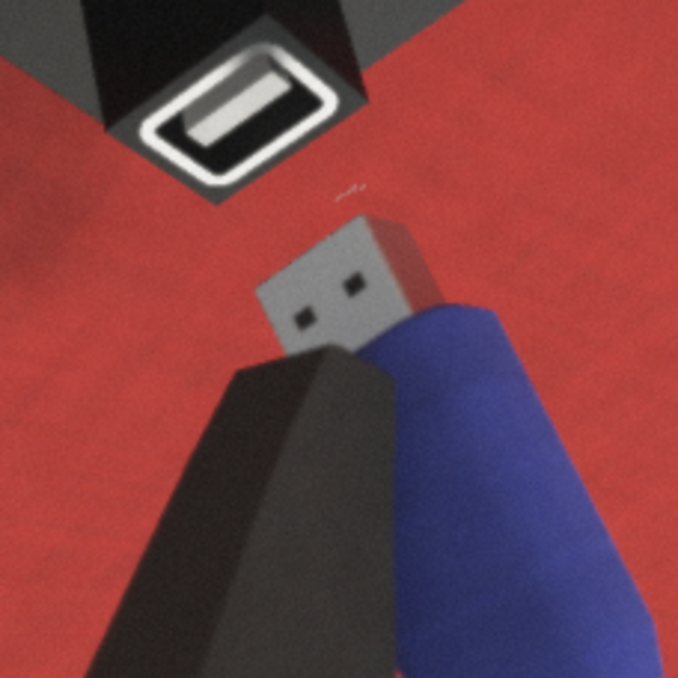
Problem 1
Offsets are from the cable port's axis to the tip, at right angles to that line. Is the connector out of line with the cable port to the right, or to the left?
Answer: right
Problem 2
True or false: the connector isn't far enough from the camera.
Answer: False
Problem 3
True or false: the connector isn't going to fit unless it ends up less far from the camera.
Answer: True
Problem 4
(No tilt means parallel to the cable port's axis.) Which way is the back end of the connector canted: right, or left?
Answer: It's canted right.
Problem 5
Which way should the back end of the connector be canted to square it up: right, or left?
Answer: It should be canted left.
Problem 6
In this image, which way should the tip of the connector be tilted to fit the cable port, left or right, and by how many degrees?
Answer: Right, 12 degrees
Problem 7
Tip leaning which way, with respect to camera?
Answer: Toward the camera.
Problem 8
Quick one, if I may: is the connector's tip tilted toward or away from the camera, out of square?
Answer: Toward
